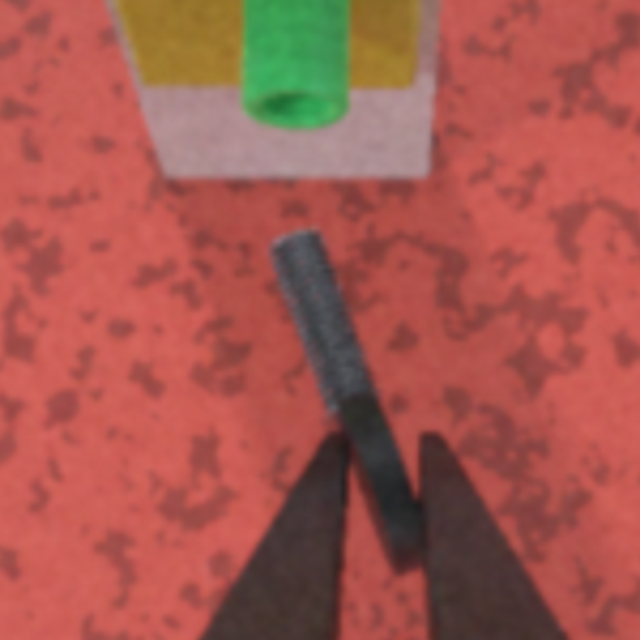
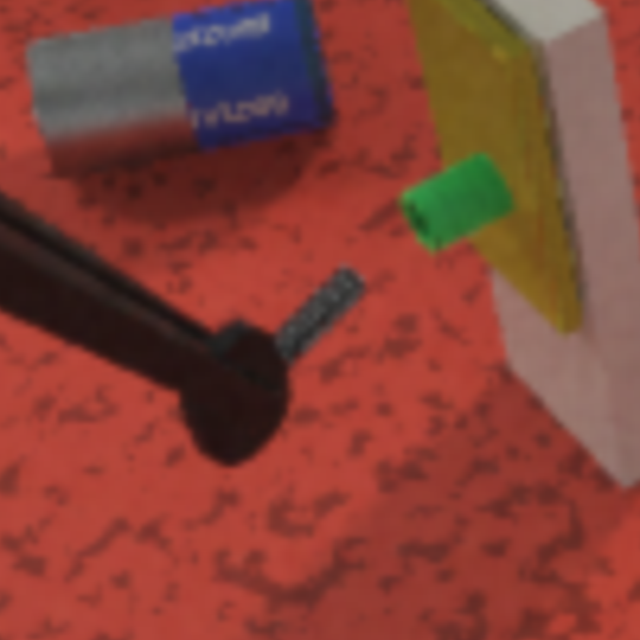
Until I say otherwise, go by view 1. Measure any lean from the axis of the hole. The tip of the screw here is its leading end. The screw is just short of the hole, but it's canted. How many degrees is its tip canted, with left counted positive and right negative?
+20°
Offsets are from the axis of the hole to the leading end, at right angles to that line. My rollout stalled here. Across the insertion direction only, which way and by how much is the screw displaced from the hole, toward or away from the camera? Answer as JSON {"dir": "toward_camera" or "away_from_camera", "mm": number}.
{"dir": "away_from_camera", "mm": 5}
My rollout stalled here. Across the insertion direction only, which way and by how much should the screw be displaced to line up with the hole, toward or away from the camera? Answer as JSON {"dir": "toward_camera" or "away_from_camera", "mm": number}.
{"dir": "toward_camera", "mm": 5}
